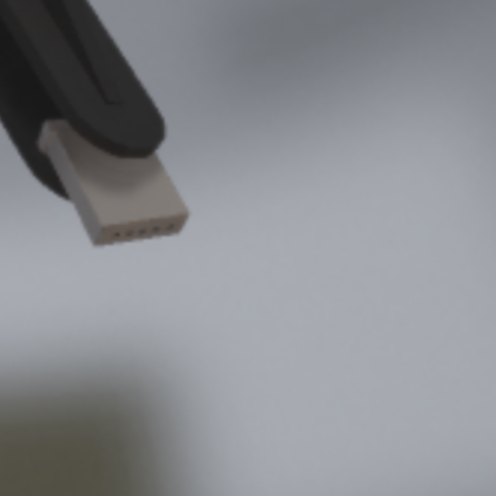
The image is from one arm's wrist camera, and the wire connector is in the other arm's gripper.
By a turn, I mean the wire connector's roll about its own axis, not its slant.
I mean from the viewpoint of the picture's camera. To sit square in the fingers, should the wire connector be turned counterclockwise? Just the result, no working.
No
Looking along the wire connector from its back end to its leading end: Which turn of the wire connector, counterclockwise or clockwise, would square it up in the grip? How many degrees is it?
Counterclockwise, 17.8°
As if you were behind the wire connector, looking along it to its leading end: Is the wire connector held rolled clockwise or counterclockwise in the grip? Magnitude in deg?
Clockwise, 17.8°
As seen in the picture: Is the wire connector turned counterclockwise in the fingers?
Yes
